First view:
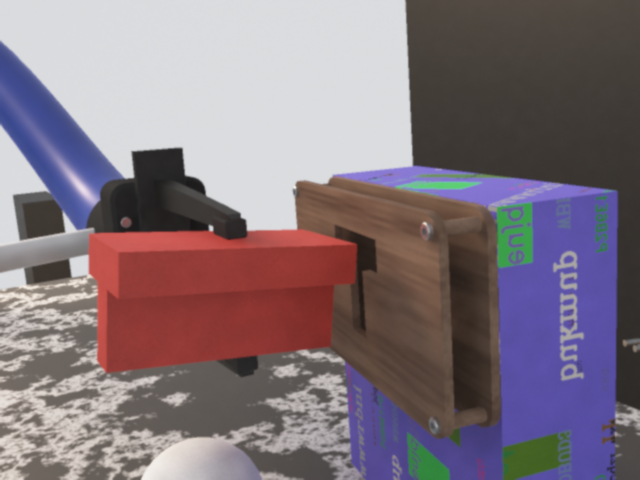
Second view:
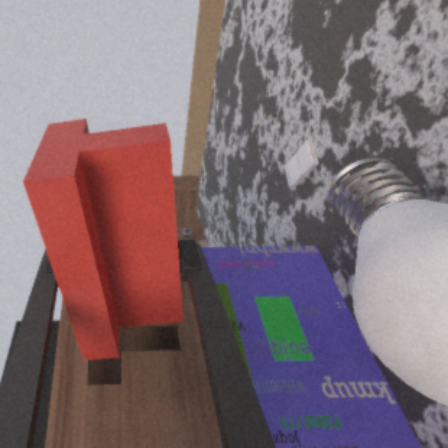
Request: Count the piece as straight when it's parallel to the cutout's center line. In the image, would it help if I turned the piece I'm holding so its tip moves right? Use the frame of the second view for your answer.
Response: No
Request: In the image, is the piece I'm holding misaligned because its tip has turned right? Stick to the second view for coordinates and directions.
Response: Yes
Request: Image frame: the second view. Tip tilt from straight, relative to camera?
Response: 10° toward the camera.
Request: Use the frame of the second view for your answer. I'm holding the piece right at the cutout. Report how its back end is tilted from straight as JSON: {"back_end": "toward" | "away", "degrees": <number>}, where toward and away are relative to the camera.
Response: {"back_end": "away", "degrees": 10}
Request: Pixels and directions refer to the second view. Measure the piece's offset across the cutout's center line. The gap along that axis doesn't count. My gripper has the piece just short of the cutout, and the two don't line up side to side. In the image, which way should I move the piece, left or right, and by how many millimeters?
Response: Right, 0.8 mm
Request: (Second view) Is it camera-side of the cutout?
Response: No.
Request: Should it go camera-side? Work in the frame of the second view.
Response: Yes.
